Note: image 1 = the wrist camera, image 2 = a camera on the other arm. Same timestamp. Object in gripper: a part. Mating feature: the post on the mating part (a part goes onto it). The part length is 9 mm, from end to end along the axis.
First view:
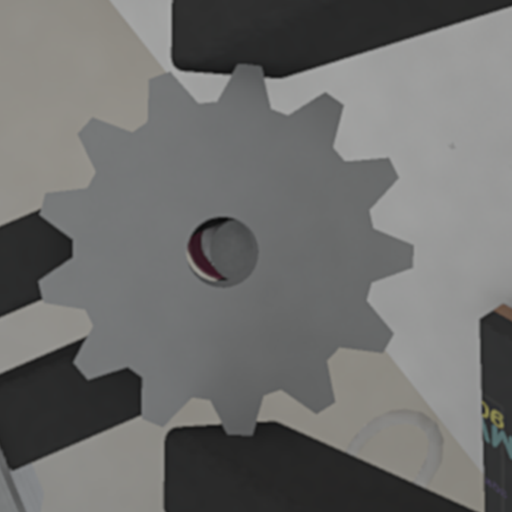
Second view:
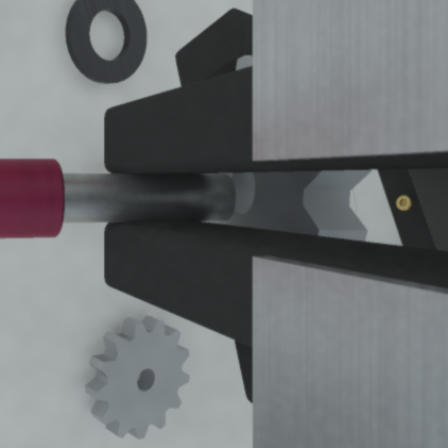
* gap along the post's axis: 2 mm
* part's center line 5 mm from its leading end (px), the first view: [220, 250]

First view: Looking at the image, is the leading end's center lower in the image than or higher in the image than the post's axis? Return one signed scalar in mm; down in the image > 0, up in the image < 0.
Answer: -1
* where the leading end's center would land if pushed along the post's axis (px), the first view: [218, 247]
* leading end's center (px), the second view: [242, 188]

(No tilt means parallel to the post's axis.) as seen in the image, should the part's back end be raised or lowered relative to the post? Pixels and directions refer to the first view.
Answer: it should be raised.

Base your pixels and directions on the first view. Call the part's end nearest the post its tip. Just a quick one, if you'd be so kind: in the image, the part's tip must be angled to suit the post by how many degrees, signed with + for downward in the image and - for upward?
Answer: +2°
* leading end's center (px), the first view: [219, 247]
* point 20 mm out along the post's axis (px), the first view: [253, 257]
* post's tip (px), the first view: [241, 250]
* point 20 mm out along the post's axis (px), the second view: [310, 196]
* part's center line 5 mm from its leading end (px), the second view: [264, 188]
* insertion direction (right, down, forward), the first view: [0.06, -0.01, 1.00]
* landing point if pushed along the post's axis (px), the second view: [231, 188]
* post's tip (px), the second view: [224, 197]
